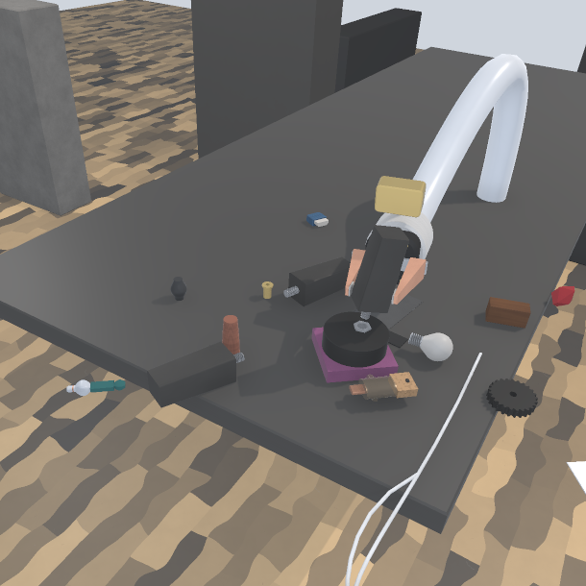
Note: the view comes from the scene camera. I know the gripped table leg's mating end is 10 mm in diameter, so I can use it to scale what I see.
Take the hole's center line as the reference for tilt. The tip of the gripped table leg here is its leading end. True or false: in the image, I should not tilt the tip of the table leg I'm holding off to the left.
True
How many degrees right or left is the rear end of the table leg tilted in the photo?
7° right.
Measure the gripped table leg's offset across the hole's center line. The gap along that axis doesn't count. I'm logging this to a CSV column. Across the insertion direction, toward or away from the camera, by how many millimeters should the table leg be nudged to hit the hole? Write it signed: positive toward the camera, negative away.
3.8
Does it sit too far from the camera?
Yes.
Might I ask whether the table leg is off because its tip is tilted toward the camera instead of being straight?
Yes
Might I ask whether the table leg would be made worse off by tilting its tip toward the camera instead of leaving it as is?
Yes
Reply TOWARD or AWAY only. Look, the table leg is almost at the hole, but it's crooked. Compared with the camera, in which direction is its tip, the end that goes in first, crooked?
TOWARD
